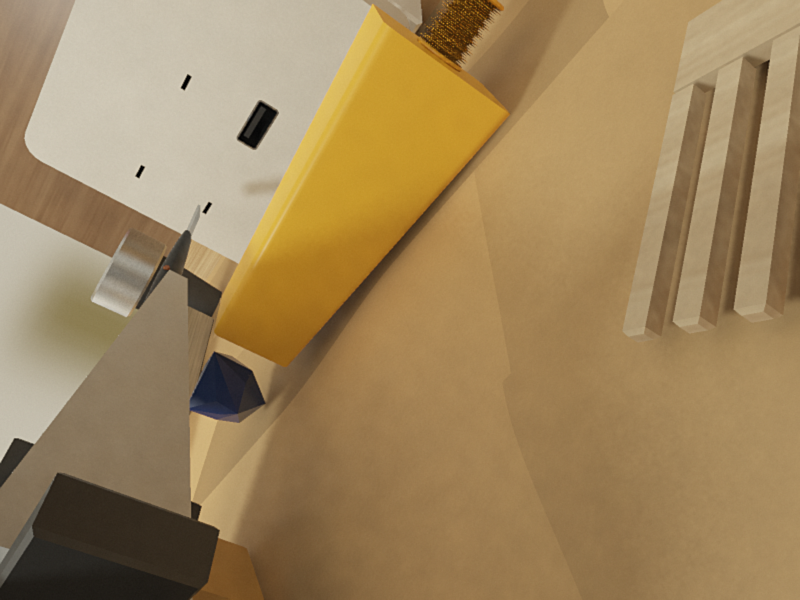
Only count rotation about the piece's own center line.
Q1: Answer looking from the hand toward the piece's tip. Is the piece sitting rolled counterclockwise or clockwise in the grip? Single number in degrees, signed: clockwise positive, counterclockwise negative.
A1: -22
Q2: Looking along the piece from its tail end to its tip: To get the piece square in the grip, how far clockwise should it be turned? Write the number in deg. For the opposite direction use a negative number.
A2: 22
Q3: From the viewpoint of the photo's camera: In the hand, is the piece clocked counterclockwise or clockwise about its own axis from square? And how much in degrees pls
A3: 22° counterclockwise
